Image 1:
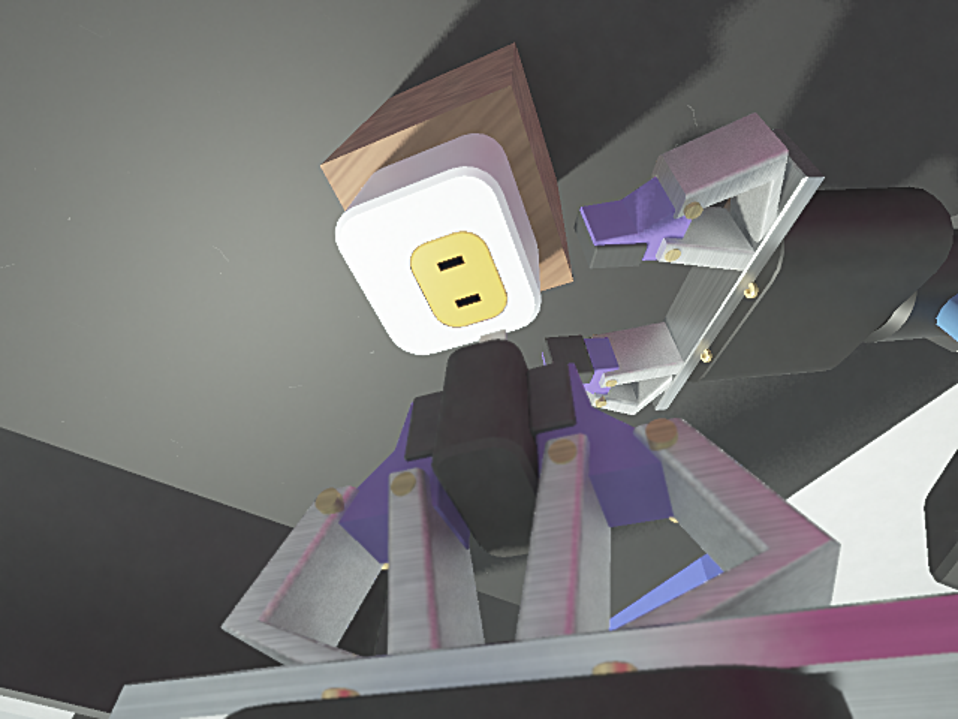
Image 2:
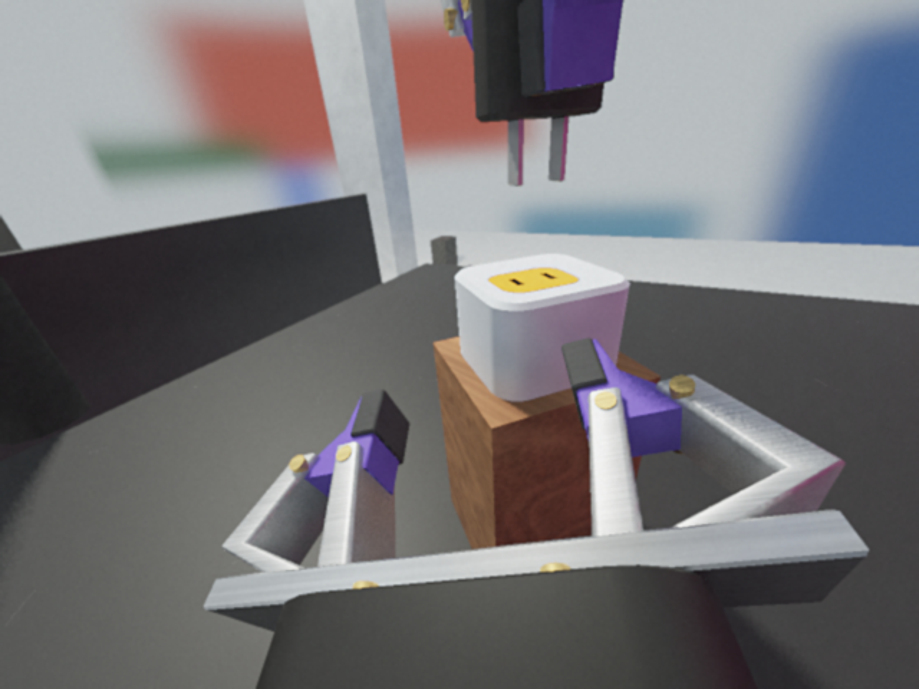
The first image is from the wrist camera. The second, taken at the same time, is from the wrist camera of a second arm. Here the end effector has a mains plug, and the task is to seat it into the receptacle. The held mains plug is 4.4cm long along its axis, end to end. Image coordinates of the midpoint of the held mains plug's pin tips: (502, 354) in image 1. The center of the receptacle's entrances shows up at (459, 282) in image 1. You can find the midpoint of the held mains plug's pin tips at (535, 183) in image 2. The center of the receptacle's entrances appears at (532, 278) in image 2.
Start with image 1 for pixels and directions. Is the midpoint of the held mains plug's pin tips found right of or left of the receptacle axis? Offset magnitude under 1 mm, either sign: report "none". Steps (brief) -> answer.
Leading end at (502, 354), receptacle at (459, 282)
Gap along the axis ≈ 31.1 mm
Pushed straight in, it lands at (505, 290)
Its miss has a component of 46.7 px right
Scale that way ≈ 3.5 px/mm
Offset = 46.7 / 3.5 = 13.3 mm
Answer: right
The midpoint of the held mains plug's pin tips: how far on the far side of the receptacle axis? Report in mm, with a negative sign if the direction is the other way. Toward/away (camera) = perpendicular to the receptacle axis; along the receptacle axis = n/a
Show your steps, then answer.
Image 1: leading end at (502, 354), receptacle at (459, 282)
Image 2: leading end at (535, 183), receptacle at (532, 278)
Let g be the gap along the axis, d the offset away from image 1's camera, and s the offset to the right in image 1
s ≈ 13.3 mm
In image 1 it looks 14.6 mm out along the axis: 0.49 g + 0.87 d - 0.08 s = 14.6
In image 2 it looks 25.7 mm out along the axis: 0.95 g - 0.02 d - 0.3 s = 25.7
Solving: g = 31.3 mm, d = 0.4 mm
Answer: 0.4
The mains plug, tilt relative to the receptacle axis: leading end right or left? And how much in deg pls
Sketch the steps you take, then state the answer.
Leading end at (502, 354)
30 mm back along its center line: (500, 447)
If it were straight, that would be at (497, 447)
The difference has a component of 3.1 px right
At about 5.19 px/mm, that's 3.1 / 5.19 = 0.6 mm
Its rear end leans asin(0.6 / 30) = 1° that way, so its leading end points left
Answer: left, 1°
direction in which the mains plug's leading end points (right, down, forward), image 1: [0.05, -0.60, 0.80]
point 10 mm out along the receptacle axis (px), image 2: (533, 249)
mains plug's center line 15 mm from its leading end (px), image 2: (538, 118)
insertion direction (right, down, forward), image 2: [0.07, 0.87, 0.48]
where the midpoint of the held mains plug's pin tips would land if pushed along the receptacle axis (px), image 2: (532, 291)
